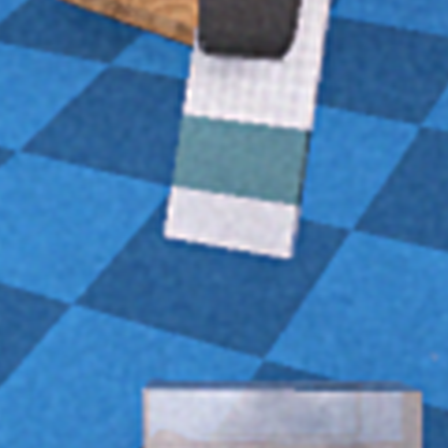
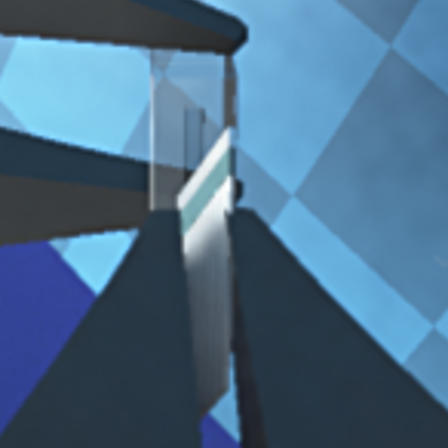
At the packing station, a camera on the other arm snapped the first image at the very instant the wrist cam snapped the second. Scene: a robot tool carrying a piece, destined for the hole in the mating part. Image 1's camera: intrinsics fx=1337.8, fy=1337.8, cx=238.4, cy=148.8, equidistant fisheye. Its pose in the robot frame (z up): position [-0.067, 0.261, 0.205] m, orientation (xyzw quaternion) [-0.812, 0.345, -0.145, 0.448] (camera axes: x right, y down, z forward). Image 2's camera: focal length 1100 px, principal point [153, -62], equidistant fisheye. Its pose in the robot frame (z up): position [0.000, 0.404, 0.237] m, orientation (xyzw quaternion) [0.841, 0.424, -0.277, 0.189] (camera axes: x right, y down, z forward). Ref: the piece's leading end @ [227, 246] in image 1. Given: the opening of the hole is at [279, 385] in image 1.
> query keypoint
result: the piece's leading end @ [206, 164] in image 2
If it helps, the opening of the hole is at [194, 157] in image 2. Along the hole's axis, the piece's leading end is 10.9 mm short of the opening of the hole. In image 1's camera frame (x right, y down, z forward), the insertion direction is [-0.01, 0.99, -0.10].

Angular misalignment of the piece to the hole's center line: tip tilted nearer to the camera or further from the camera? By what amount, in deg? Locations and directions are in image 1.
further, 5°

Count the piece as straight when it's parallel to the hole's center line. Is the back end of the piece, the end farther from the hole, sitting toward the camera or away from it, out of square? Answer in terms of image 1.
Toward the camera

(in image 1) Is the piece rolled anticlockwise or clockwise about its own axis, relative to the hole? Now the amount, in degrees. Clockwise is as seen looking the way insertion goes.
clockwise, 30°

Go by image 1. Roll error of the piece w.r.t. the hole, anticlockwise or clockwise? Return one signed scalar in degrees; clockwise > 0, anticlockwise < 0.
30

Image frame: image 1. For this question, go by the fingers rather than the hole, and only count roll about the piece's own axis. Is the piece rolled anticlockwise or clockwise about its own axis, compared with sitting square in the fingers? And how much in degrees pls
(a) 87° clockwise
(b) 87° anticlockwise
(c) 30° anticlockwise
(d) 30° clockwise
d

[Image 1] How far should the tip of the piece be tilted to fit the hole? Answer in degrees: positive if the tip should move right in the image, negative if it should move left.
+8°

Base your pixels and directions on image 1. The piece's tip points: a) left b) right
a

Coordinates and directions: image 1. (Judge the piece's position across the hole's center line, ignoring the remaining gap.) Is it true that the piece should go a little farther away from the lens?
No

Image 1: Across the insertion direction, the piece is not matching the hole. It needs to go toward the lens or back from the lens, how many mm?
Toward the lens, 1 mm.

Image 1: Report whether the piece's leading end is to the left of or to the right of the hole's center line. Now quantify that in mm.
left, 4 mm

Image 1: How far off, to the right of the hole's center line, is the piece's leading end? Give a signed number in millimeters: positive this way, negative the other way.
-4
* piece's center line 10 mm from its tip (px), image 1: [246, 121]
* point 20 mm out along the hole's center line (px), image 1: [282, 132]
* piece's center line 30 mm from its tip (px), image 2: [196, 340]
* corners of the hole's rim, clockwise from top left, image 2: [187, 111], [203, 111], [202, 202], [186, 202]
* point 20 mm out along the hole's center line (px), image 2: [203, 235]
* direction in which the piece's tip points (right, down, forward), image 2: [0.07, -0.36, 0.93]
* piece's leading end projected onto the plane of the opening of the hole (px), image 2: [201, 126]
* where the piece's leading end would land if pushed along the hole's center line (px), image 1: [225, 384]

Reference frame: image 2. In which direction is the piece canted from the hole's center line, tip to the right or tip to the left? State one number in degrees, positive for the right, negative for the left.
6

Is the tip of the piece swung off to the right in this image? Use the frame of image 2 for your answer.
Yes.
